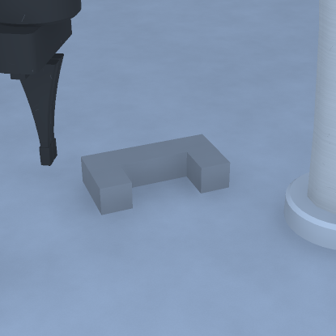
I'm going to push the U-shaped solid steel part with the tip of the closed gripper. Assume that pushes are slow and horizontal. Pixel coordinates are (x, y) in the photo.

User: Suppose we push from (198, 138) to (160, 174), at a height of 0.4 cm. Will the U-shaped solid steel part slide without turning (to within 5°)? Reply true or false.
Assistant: false
